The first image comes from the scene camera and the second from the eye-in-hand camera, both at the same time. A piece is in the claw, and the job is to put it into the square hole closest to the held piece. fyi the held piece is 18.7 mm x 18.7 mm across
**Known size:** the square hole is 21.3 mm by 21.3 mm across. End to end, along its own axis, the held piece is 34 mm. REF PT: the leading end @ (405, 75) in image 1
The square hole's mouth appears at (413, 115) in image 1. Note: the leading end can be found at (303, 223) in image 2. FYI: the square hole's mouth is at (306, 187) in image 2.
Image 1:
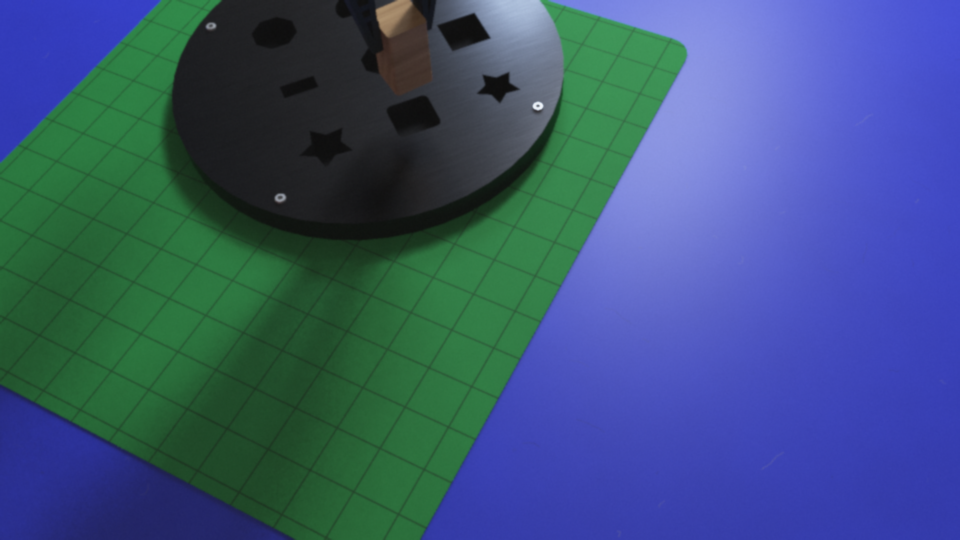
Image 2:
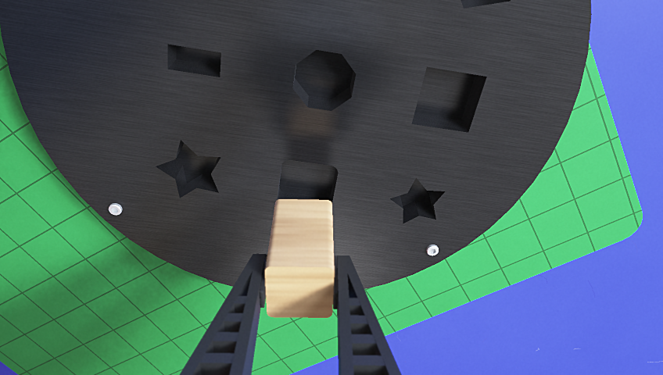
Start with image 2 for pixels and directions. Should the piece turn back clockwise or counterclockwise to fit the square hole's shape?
clockwise

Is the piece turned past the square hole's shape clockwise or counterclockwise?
counterclockwise

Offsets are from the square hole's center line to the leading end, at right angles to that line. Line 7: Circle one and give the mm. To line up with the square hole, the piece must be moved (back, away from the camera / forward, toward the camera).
Back, away from the camera, 1.1 mm

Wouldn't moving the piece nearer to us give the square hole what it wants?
No

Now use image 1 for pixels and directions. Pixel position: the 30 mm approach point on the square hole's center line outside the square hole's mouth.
(406, 69)

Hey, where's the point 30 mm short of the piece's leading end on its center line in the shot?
(398, 24)

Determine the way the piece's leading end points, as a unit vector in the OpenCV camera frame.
[0.04, 0.56, 0.83]

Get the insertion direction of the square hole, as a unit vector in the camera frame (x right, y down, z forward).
[0.05, 0.55, 0.83]

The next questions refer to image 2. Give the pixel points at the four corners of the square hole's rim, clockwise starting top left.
(282, 158), (339, 166), (330, 214), (276, 206)

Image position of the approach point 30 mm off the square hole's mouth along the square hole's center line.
(303, 233)

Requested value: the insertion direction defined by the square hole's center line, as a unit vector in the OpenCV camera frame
[-0.01, -0.51, 0.86]

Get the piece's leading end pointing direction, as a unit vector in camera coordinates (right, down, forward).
[-0.02, -0.51, 0.86]

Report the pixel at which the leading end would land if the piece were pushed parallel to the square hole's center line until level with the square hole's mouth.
(306, 184)

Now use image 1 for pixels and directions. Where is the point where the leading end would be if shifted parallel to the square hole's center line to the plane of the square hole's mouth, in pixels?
(411, 114)
